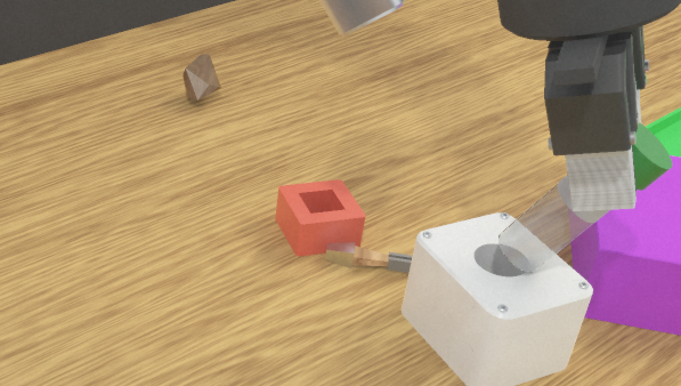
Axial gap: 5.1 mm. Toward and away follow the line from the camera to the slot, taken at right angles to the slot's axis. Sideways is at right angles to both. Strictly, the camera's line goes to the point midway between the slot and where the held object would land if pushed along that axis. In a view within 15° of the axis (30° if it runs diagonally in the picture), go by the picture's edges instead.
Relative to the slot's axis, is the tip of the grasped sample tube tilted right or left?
Left

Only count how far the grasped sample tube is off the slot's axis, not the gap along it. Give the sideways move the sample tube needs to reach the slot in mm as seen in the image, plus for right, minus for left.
-5.1 mm

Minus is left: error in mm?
5.1 mm
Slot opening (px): x=501, y=259
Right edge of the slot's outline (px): x=529, y=267
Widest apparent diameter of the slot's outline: 57 px
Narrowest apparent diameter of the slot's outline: 31 px
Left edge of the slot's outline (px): x=474, y=252
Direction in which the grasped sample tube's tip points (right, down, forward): [-0.55, 0.58, 0.60]
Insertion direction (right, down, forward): [-0.07, 0.79, 0.61]
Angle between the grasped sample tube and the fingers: 50 deg
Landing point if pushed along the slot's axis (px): x=513, y=262
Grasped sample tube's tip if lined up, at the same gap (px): x=504, y=250
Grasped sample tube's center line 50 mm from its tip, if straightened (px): x=544, y=153
